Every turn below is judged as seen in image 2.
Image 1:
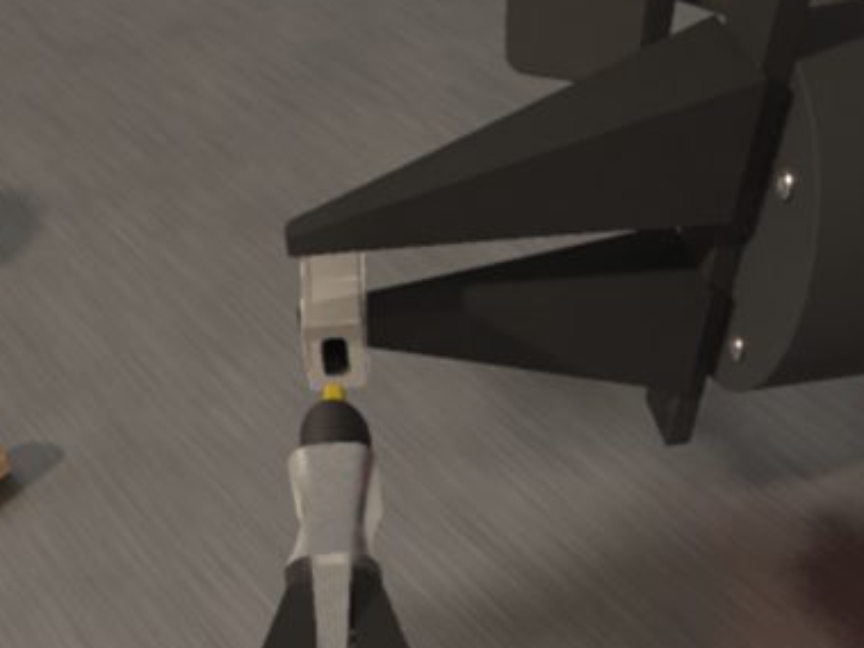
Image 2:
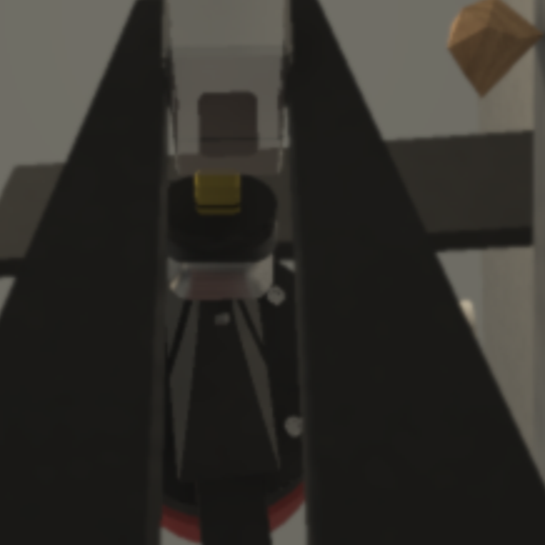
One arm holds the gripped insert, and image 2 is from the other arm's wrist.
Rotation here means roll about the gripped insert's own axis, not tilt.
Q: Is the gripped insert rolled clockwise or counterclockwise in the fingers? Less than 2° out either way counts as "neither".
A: Clockwise

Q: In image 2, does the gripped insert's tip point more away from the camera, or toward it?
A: Toward
